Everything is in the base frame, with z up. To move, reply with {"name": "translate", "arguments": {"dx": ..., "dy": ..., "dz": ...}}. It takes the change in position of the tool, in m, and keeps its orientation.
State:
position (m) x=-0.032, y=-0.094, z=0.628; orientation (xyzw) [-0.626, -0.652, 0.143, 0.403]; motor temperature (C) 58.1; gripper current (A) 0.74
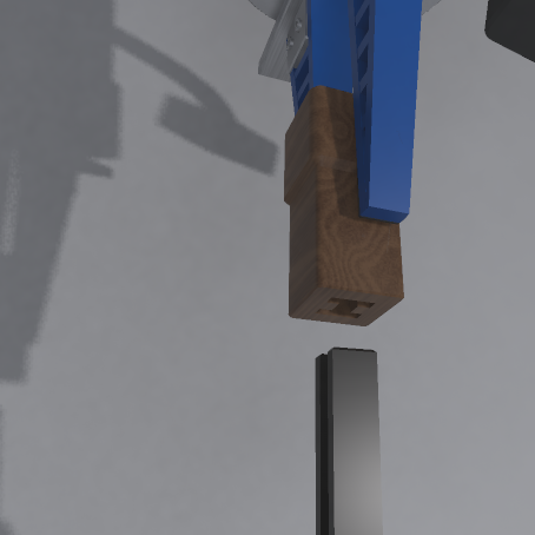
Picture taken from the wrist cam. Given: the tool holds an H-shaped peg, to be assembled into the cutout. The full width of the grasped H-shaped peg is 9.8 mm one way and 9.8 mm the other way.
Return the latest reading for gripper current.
0.74 A
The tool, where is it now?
x=-0.032, y=-0.094, z=0.628
